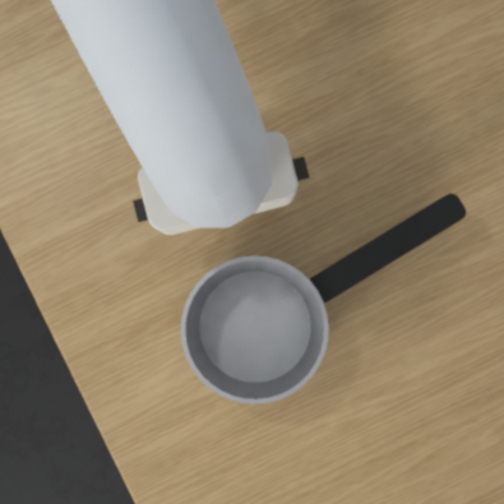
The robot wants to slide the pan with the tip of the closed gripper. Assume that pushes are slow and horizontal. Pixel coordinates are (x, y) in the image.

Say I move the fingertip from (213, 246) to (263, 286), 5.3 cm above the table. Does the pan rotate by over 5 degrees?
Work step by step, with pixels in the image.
In the image, it goes mostly right.
The center of mass is at (265, 321).
The push's line passes above the center of mass.
Pushing right, above the center of mass, turns it clockwise.
Answer: Yes.
